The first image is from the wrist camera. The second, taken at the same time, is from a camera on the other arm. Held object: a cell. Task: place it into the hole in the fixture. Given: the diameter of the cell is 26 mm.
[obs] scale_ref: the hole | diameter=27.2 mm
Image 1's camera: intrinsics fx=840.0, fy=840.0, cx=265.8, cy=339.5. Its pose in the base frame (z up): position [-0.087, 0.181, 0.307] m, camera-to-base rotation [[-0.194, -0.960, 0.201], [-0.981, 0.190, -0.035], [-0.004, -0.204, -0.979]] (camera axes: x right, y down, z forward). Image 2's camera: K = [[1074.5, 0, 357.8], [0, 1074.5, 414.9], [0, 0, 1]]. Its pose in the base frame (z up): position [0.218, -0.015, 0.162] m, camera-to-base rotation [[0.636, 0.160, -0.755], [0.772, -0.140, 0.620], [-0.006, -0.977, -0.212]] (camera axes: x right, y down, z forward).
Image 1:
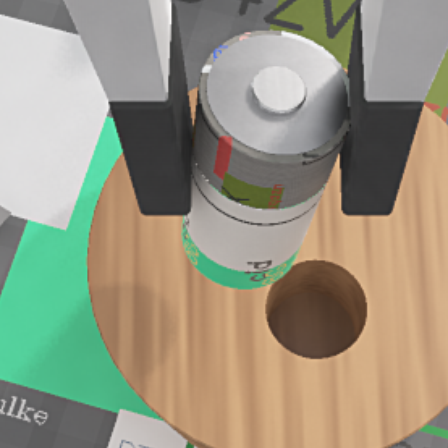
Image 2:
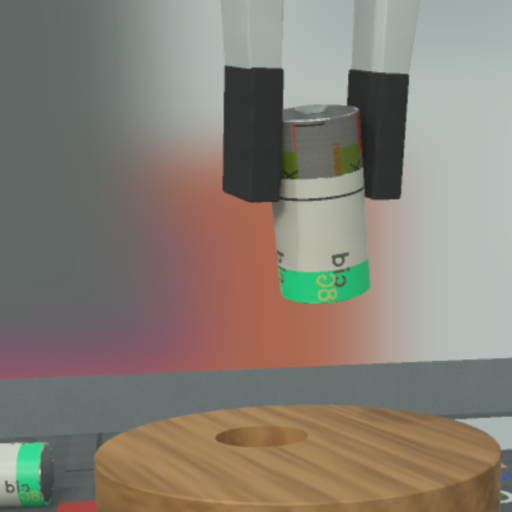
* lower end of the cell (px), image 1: [241, 235]
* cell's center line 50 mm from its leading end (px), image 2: [311, 111]
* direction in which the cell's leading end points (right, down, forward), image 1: [-0.15, 0.35, 0.92]

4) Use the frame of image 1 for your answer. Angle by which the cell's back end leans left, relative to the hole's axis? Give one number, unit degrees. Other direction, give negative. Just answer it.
-9

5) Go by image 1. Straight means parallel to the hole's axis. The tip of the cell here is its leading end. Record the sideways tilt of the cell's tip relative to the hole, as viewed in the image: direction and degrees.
Left, 9°
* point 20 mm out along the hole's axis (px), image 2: [260, 369]

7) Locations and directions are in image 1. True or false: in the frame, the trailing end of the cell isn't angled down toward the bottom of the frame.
True

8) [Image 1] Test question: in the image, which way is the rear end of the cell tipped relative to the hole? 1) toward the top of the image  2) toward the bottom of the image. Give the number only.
1
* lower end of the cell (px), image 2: [325, 289]
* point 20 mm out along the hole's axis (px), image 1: [320, 289]
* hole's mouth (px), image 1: [316, 308]
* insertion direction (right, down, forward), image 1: [0.00, 0.20, 0.98]
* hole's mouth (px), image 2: [261, 436]
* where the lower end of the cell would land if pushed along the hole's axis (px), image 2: [327, 433]

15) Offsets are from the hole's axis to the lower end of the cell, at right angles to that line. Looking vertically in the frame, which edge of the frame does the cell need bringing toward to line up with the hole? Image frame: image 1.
The bottom edge
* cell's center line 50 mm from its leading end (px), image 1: [278, 93]

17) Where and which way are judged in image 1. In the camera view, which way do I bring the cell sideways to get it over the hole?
To the right
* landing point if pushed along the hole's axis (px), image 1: [246, 287]
